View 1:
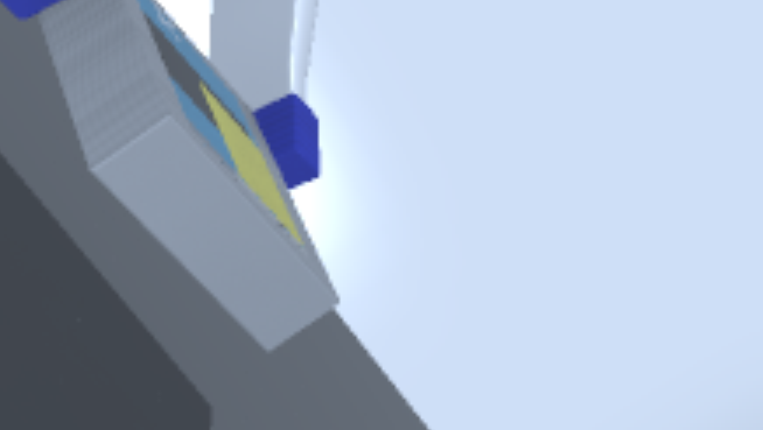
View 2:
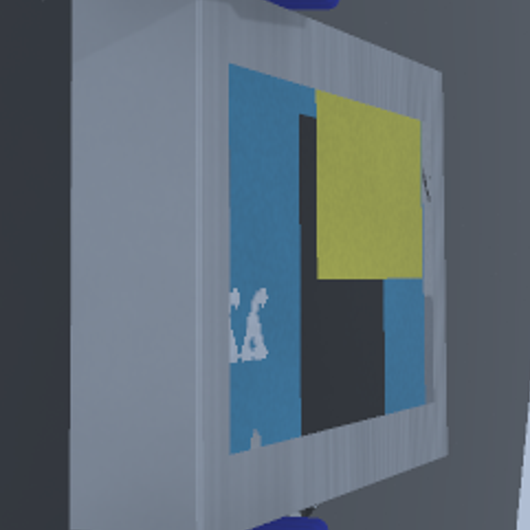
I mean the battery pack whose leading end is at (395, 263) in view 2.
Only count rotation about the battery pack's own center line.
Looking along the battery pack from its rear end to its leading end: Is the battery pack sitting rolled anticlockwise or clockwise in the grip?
Anticlockwise
